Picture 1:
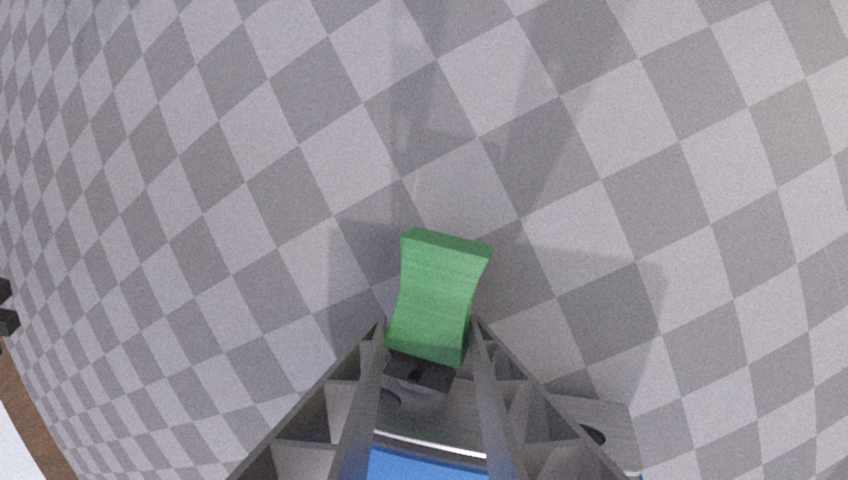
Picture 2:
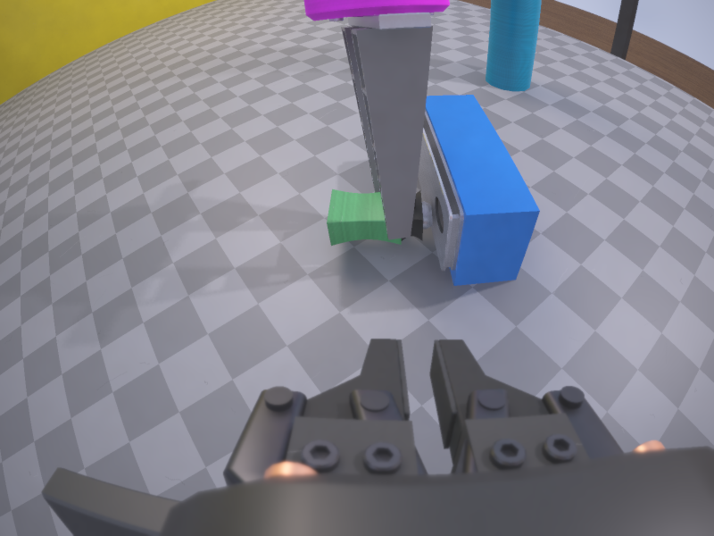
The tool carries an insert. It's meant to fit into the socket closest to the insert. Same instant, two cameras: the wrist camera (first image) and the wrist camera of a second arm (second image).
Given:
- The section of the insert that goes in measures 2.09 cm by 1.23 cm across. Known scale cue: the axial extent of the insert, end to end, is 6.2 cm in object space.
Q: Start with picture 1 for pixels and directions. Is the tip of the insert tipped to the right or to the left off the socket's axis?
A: Left
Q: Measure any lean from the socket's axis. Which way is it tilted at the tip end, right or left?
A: left
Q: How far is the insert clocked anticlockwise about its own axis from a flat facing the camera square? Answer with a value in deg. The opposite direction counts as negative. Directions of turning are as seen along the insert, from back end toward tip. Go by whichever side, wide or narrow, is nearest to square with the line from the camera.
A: -8
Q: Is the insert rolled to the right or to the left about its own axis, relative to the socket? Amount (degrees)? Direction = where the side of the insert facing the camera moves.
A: 0°
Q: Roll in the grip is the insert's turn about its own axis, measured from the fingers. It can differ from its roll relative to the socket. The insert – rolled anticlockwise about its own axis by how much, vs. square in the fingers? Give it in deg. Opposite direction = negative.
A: -14
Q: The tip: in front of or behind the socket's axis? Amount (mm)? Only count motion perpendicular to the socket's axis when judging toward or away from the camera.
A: Behind, 9 mm
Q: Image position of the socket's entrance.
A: [370, 396]
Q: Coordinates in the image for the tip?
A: [417, 384]
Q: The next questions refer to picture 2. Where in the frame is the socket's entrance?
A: [439, 214]
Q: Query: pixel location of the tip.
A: [431, 215]
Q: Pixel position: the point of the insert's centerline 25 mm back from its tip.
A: [390, 215]
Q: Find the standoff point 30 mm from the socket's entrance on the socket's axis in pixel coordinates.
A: [386, 218]
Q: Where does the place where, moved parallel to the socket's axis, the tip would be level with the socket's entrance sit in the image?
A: [432, 214]
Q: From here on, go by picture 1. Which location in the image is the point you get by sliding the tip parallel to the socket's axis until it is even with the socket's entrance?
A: [416, 386]
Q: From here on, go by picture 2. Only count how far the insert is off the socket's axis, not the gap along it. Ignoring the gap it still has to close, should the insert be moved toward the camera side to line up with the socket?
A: Yes
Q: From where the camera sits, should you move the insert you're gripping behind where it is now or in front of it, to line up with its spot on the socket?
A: In front
